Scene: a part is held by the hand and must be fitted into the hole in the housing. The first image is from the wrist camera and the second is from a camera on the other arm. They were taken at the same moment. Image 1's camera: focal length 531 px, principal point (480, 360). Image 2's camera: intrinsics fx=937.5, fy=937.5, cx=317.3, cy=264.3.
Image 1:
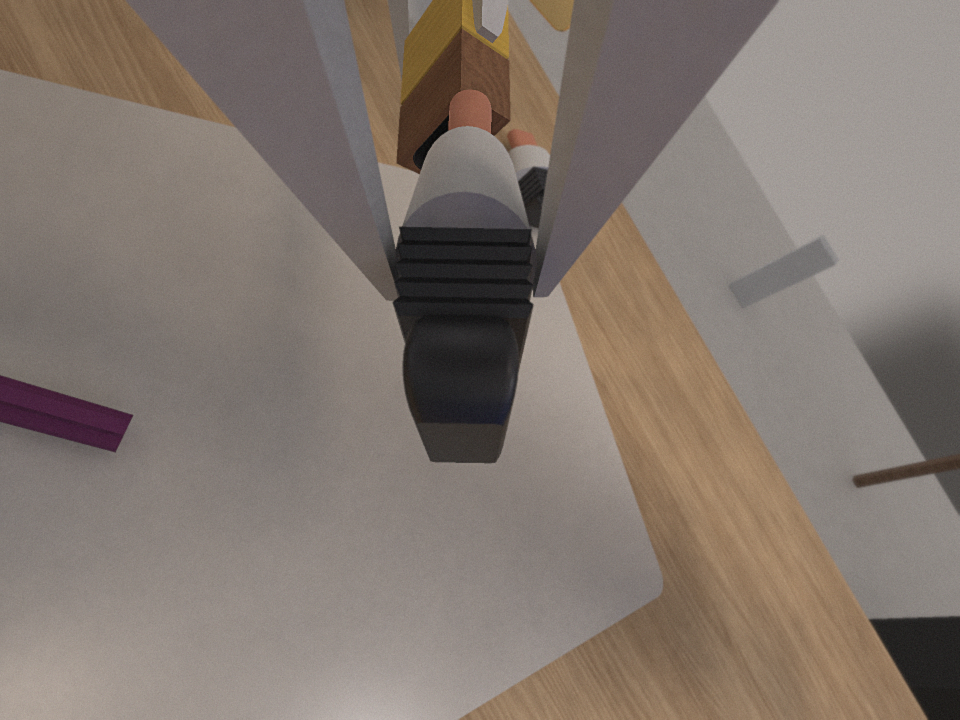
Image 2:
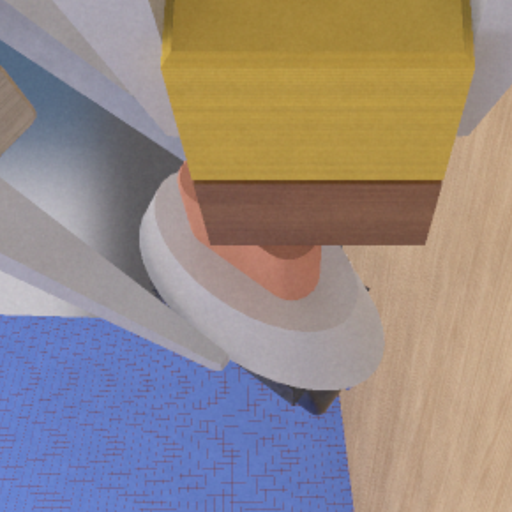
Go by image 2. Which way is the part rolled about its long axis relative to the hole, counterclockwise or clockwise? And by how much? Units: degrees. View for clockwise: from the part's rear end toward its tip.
counterclockwise, 36°

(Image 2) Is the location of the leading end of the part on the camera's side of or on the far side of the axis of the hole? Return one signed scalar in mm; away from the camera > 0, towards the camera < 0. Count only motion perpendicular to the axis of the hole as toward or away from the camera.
2.0

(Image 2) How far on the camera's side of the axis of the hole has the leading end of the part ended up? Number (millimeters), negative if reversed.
-2.0

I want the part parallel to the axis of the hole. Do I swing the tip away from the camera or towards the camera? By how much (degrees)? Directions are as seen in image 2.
away, 2°

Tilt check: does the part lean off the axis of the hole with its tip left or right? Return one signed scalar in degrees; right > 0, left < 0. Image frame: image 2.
1
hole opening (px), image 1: (450, 143)
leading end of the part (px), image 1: (470, 131)
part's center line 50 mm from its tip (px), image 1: (465, 304)
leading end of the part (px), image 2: (248, 203)
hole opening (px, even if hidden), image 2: (317, 197)
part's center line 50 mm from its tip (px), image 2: (261, 297)
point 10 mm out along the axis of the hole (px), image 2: (317, 223)
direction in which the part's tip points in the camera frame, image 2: [0.02, -0.33, -0.94]
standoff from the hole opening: 4.6 mm
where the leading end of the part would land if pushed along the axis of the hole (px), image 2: (246, 191)
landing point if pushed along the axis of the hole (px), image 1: (470, 116)

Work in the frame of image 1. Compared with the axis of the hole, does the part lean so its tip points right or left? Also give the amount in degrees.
right, 1°

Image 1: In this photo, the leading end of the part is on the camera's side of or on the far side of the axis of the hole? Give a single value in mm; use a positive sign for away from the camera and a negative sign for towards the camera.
-9.7
